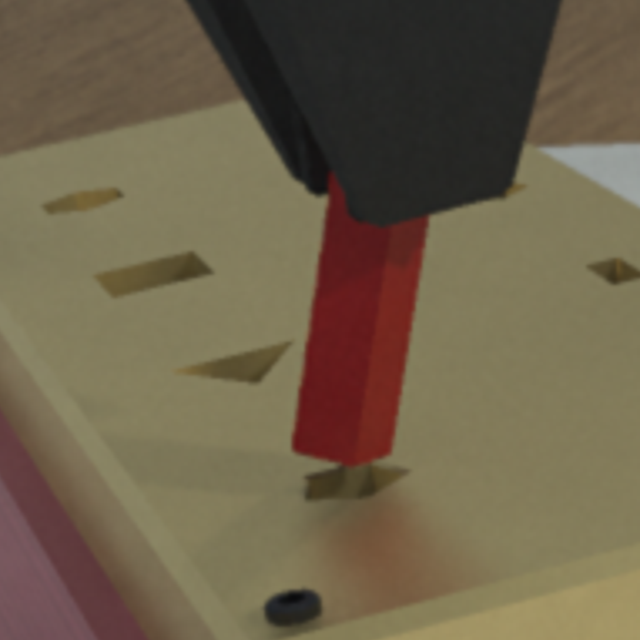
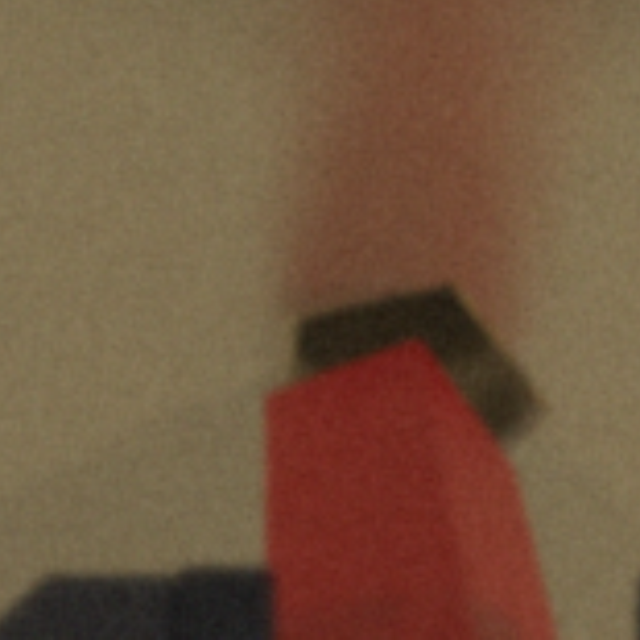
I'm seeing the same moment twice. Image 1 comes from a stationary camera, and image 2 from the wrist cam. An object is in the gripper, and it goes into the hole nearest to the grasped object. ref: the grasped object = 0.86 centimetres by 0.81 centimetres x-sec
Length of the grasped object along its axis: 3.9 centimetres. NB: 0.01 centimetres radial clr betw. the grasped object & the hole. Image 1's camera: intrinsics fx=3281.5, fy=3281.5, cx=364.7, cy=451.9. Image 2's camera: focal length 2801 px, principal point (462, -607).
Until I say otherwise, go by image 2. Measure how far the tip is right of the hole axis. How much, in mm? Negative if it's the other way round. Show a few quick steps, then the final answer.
Tip at (376, 468), hole at (400, 401)
Gap along the axis ≈ 2.6 mm
Pushed straight in, it lands at (379, 414)
Its miss has a component of 20.8 px left
Scale that way ≈ 29.86 px/mm
Offset = 20.8 / 29.86 = 0.7 mm
=> -0.7
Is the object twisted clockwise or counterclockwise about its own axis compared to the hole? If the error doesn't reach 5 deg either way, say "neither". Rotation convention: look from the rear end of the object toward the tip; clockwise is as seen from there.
neither
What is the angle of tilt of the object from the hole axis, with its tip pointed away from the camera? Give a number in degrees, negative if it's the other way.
18
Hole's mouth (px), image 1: (350, 480)
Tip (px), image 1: (336, 450)
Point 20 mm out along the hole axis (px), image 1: (306, 244)
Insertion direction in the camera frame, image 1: [0.17, 0.93, 0.32]
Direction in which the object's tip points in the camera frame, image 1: [-0.15, 0.94, 0.30]
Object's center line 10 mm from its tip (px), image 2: (394, 606)
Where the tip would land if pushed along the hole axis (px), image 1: (341, 480)
